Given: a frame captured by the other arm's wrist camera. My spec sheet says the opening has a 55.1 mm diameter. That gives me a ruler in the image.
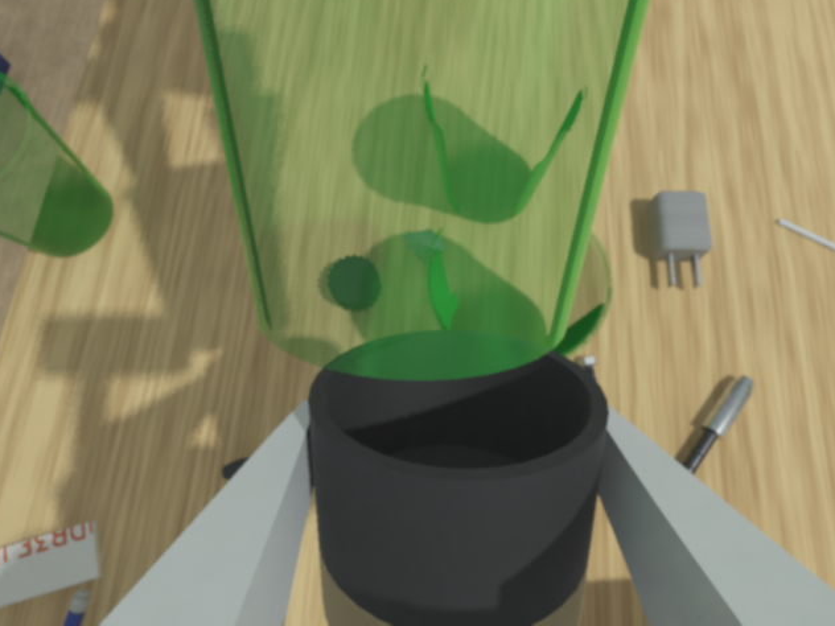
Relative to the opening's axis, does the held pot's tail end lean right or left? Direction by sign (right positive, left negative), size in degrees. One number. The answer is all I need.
+1

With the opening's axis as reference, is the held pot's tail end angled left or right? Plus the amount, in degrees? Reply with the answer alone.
1 degree right

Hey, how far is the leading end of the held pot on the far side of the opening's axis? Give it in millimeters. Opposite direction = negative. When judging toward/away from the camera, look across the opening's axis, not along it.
-14

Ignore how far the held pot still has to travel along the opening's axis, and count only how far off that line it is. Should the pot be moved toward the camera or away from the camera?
away from the camera

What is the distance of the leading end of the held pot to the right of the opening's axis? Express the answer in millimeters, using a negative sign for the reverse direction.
-8

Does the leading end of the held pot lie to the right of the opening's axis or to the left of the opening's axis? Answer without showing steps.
Left

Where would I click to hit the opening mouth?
[455, 386]

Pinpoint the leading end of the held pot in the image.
[412, 306]

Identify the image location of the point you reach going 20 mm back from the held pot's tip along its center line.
[415, 191]

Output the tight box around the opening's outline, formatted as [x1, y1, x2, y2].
[323, 335, 591, 467]

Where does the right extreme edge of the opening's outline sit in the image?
[587, 389]

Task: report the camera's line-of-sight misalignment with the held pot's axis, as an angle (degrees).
68

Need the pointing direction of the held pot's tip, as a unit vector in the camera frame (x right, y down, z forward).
[-0.02, 0.94, 0.35]

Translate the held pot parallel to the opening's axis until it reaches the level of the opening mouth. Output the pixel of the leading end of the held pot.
[412, 421]

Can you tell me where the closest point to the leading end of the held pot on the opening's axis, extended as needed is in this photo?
[458, 282]

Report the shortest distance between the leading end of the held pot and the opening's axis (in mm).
16
